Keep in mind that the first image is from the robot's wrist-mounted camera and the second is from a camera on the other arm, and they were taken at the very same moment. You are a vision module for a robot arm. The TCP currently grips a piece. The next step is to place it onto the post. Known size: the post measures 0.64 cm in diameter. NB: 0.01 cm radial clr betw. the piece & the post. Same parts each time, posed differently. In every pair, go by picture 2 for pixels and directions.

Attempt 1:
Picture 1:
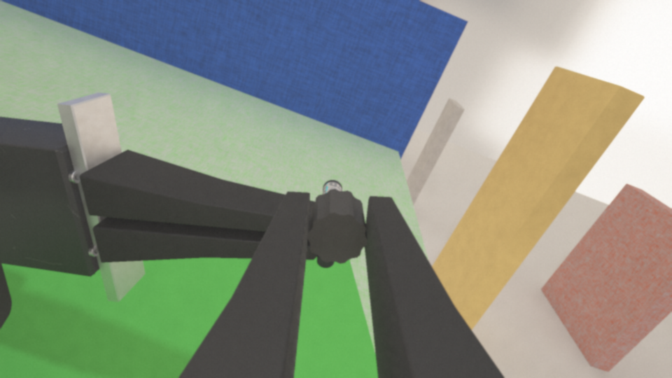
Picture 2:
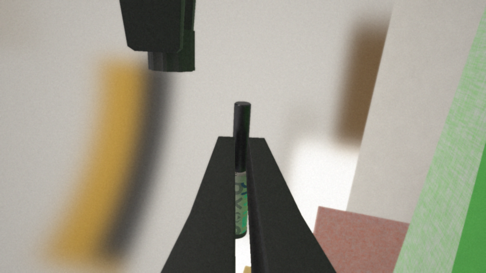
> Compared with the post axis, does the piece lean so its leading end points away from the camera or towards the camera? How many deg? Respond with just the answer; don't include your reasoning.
Towards, 2.3°
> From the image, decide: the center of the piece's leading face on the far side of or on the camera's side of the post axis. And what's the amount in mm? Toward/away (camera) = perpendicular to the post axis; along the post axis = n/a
Far side, 5 mm
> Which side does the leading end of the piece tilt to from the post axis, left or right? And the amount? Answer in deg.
Left, 0.3°
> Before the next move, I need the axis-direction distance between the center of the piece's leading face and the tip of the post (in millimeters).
11 mm

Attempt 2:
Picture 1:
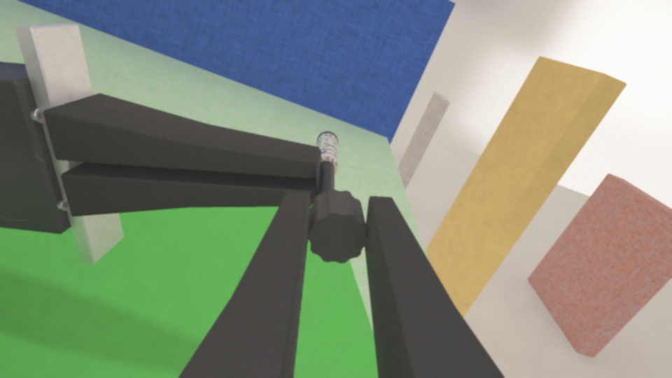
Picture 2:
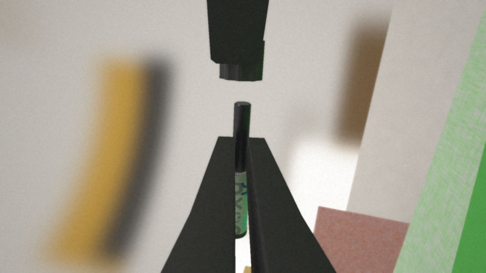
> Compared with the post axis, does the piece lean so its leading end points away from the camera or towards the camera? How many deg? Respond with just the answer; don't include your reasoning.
Towards, 2.0°
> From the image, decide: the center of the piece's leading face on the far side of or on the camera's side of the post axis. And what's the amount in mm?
Far side, 4 mm
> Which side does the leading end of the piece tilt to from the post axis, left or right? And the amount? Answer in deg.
Right, 0.2°
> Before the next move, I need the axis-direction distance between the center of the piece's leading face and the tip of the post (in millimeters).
9 mm

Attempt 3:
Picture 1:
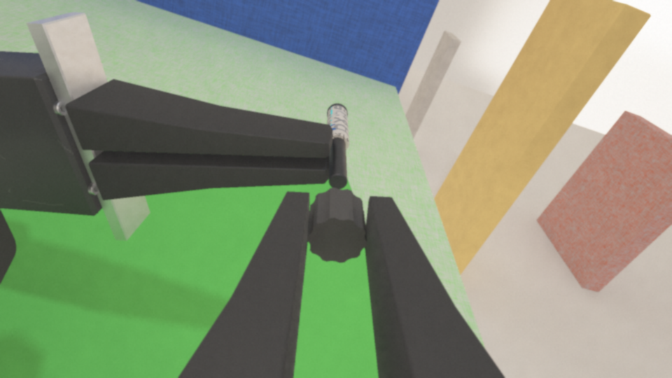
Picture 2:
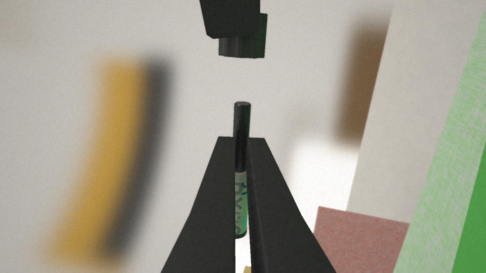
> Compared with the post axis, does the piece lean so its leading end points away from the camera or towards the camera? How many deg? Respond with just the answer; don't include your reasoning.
0.0°
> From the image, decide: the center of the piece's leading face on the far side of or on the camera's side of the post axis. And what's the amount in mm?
Camera's side, 1 mm
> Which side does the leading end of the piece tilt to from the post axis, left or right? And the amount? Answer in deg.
0.0°
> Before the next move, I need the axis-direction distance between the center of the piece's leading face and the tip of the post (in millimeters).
17 mm

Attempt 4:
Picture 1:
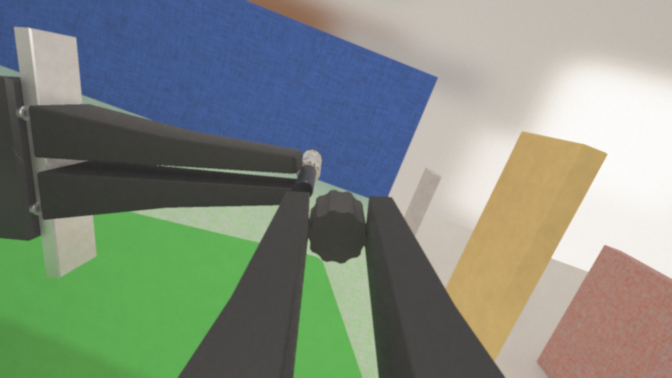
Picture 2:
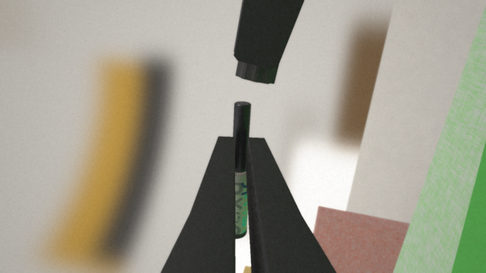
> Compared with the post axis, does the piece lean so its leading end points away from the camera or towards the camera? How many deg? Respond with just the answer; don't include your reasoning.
Away, 0.1°
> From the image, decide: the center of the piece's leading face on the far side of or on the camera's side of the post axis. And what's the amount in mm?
Far side, 11 mm
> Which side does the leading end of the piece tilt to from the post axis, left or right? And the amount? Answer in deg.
Left, 8.4°
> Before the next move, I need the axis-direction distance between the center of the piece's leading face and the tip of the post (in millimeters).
8 mm
